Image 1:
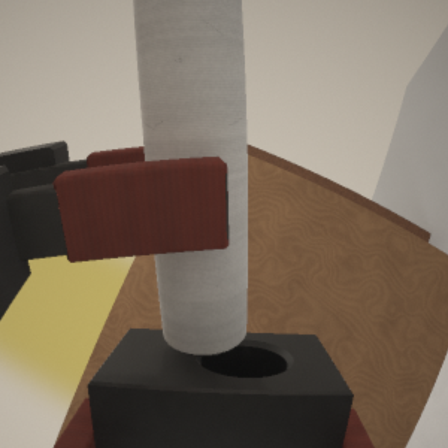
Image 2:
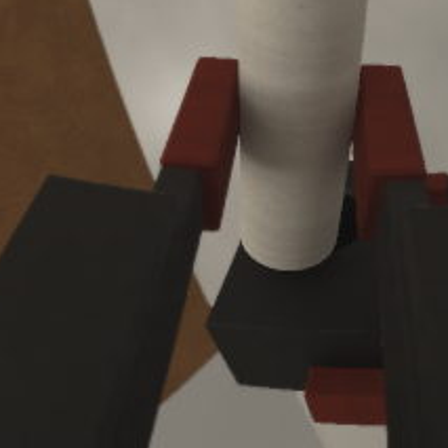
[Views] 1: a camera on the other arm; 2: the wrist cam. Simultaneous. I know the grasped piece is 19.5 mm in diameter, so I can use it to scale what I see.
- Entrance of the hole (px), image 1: x=244, y=356
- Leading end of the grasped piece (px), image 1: x=205, y=335
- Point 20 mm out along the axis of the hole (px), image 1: x=248, y=268
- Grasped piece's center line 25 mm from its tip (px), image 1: x=200, y=234
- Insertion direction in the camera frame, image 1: [-0.01, 0.96, 0.28]
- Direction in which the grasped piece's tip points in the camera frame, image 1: [0.05, 0.85, 0.52]
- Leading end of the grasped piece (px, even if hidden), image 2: x=288, y=238
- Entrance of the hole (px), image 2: x=322, y=217
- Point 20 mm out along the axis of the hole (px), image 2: x=304, y=148
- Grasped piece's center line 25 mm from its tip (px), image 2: x=294, y=151
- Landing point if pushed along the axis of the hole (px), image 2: x=291, y=247
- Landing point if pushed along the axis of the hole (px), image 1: x=204, y=347

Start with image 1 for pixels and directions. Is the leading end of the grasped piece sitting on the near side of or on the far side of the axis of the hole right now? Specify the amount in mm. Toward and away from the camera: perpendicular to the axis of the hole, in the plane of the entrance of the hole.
Far side, 5 mm

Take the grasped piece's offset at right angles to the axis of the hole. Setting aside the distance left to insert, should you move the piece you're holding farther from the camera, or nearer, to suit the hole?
Nearer

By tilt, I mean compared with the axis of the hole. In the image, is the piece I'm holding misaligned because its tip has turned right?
Yes

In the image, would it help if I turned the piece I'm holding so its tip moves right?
No

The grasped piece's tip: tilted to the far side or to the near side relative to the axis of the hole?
Far side

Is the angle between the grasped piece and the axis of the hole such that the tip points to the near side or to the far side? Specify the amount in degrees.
Far side, 15 degrees

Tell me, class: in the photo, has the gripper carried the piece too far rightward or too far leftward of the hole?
It has carried it too far leftward.

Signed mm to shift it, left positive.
-9 mm

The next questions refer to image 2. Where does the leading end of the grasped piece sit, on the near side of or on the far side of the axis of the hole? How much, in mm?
Near side, 7 mm

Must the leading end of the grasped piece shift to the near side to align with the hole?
No
